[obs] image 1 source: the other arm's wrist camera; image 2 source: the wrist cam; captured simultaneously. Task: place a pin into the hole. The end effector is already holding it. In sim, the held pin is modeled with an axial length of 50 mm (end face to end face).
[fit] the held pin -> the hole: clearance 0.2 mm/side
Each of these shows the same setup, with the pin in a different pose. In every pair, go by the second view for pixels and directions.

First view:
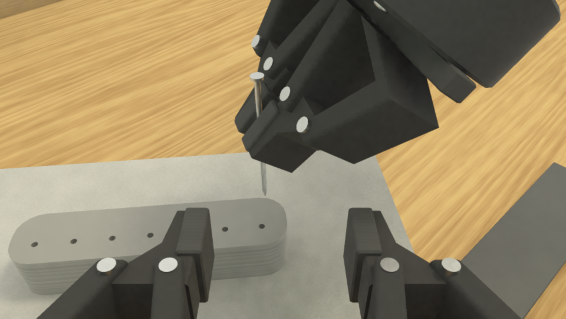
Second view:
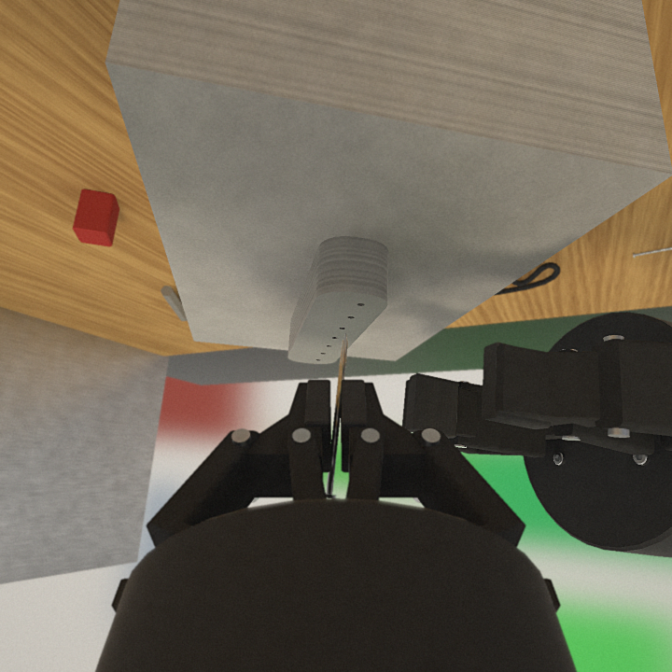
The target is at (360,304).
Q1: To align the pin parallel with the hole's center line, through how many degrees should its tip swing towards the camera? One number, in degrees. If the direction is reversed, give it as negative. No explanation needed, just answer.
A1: -1

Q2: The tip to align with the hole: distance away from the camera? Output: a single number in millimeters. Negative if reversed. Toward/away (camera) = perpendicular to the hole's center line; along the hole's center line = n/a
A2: +3

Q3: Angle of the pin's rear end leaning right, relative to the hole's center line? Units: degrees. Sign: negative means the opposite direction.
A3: -3

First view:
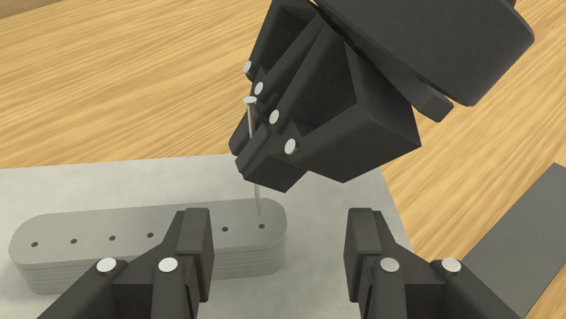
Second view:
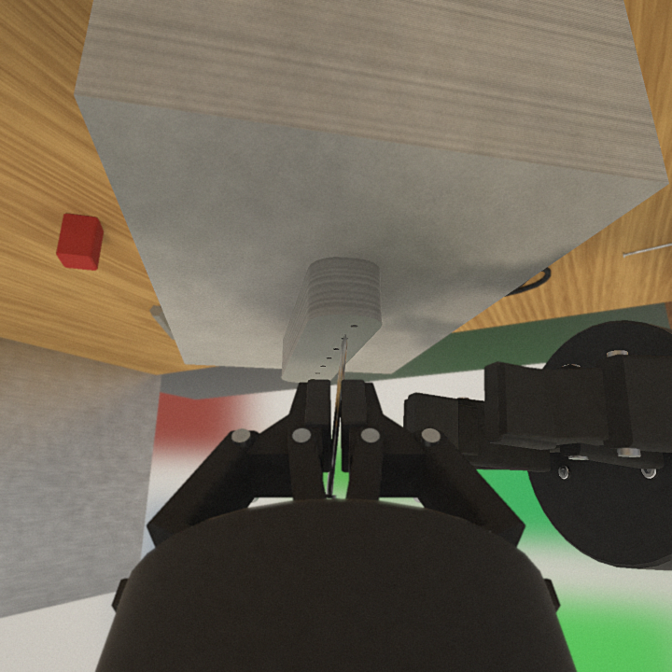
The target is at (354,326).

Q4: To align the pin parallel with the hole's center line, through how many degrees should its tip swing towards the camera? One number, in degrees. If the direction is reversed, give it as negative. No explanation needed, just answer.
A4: 0

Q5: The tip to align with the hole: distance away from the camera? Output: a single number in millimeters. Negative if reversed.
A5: 0

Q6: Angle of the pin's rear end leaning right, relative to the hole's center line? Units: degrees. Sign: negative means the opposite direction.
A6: -6

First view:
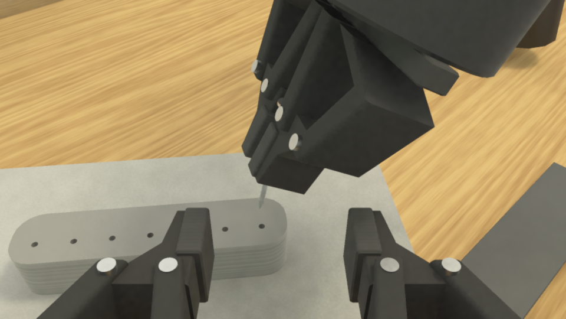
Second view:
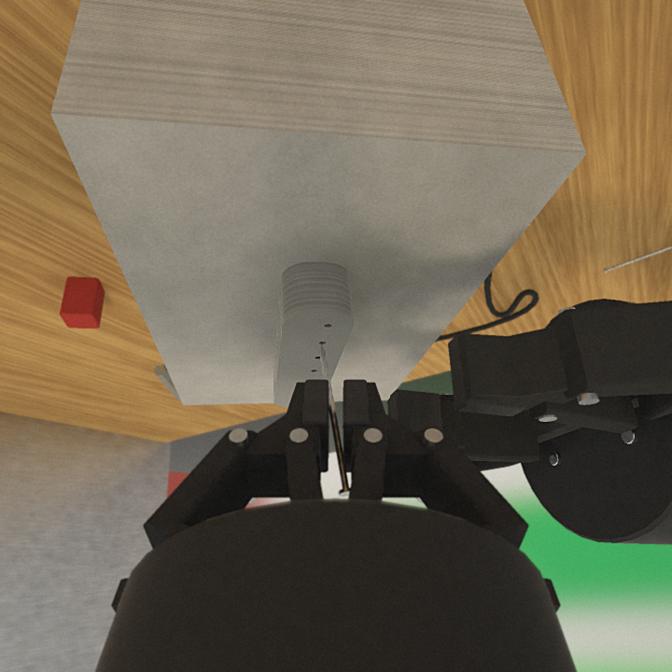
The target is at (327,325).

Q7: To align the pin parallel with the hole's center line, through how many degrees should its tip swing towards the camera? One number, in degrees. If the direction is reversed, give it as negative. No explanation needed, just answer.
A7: +10

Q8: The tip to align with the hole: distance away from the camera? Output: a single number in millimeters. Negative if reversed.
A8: 0

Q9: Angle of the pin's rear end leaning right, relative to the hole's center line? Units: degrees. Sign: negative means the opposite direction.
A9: +5
